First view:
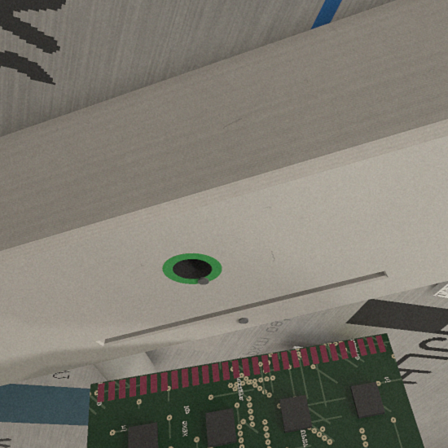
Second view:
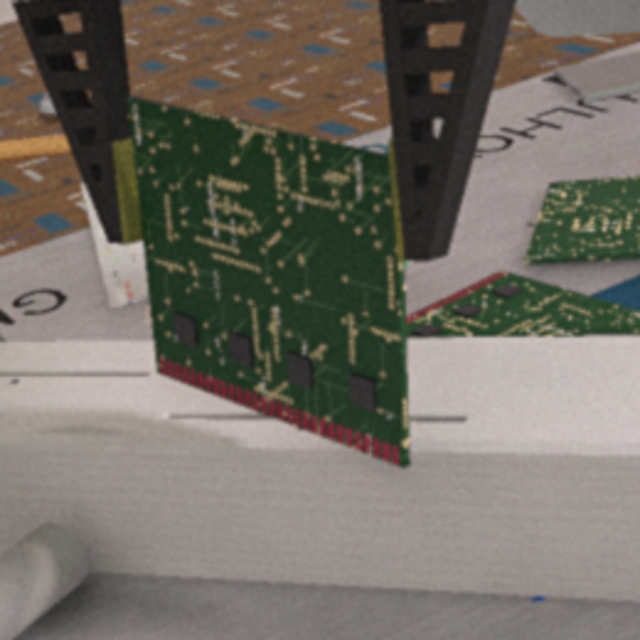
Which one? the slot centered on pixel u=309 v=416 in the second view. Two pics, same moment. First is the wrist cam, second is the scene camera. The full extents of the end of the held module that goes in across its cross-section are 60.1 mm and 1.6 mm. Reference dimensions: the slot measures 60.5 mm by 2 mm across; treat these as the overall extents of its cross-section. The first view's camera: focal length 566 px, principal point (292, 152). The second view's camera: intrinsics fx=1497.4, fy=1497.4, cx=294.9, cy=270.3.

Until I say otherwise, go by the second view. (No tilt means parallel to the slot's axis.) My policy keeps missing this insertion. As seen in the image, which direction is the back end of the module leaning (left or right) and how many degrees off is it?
Right, 6 degrees
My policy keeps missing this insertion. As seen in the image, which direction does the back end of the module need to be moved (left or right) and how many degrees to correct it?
Left, 6 degrees
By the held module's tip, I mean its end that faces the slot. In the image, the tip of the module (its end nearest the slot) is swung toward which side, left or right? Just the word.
left
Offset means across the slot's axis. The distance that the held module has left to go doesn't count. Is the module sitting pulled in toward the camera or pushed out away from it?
Pulled in toward the camera, 8.0 mm.
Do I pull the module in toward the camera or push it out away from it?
Push it out away from the camera, 8.0 mm.
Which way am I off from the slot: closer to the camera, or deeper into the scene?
Closer to the camera.
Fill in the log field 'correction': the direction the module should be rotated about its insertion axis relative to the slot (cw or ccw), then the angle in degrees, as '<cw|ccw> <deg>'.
ccw 22
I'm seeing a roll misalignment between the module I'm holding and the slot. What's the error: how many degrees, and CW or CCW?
22° CW
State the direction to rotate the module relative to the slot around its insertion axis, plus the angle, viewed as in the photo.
counterclockwise, 22°
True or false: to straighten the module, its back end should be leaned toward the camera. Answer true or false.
false
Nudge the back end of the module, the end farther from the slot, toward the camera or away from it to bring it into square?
Away from it
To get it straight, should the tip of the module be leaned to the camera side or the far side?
Lean it 3° to the camera side.
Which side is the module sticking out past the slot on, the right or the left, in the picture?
left
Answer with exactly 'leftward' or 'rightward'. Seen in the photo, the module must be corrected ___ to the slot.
rightward
